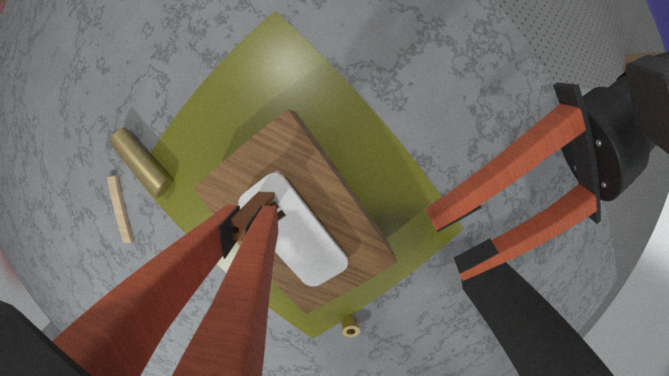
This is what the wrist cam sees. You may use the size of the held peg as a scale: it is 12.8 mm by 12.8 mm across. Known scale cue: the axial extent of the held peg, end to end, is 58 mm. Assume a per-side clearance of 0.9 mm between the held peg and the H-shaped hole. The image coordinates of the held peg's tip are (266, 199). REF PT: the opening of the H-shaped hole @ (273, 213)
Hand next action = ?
Turn the held peg 36° counterclockwise, as seen from its rear end. Move the held peg 4.5 mm right and 11.0 mm down in the image. Then slide it straight in.
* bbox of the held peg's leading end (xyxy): [258, 191, 275, 208]
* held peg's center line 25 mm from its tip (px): (257, 210)
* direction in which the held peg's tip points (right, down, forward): [-0.02, -0.25, 0.97]
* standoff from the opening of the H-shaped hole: 0.3 mm
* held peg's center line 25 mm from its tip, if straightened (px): (258, 211)
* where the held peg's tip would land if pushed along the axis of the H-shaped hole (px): (266, 199)
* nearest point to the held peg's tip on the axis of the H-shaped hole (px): (273, 213)
